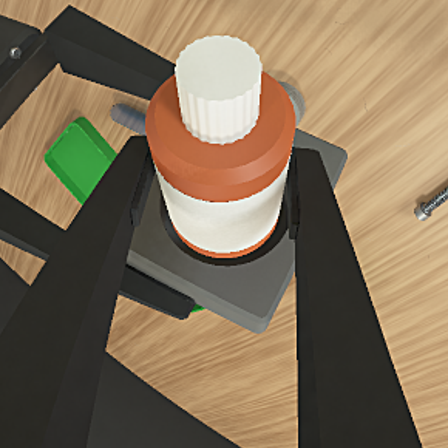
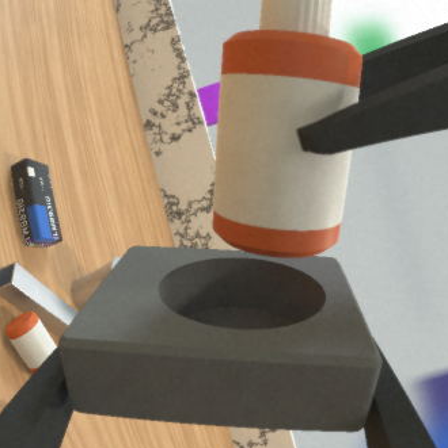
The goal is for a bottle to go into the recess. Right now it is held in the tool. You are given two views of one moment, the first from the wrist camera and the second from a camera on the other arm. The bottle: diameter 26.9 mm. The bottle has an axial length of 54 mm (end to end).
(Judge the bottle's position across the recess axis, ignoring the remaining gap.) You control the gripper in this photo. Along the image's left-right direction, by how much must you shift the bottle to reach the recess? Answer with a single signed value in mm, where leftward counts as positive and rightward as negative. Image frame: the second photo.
+6.2 mm
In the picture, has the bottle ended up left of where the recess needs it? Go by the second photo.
No
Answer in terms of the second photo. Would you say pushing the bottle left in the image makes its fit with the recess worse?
No
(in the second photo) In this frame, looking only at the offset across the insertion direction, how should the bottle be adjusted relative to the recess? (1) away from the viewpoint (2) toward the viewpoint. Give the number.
2
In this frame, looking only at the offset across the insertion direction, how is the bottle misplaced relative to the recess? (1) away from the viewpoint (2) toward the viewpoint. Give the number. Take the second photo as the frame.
1
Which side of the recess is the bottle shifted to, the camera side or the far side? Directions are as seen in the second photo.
The far side, 3.0 mm.
